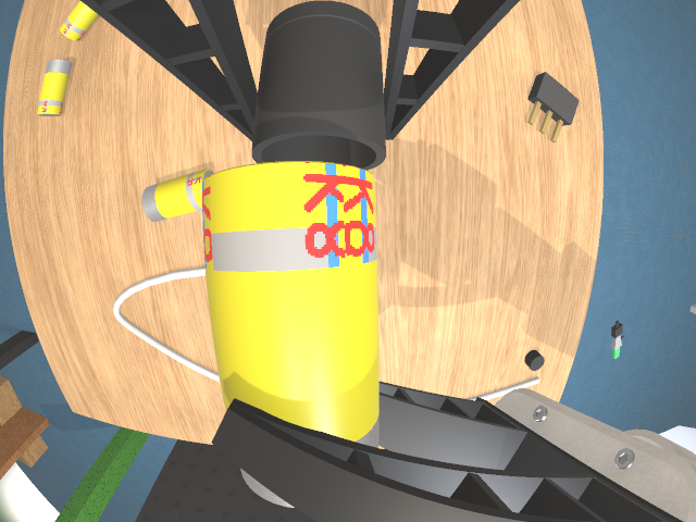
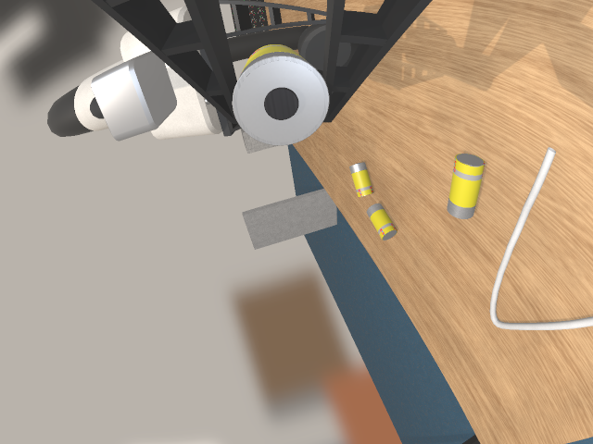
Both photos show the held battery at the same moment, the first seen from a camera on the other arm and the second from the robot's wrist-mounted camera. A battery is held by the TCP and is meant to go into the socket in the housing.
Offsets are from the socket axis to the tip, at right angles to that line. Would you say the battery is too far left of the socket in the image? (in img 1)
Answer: Yes
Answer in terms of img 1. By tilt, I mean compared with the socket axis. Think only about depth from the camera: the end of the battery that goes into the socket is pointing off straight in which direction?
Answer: Toward the camera
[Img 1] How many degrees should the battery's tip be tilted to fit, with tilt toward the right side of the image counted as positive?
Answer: 3°
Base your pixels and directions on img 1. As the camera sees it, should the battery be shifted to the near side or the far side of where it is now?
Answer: the far side
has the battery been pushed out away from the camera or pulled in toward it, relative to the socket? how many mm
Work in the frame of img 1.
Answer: pulled in toward the camera, 28.3 mm
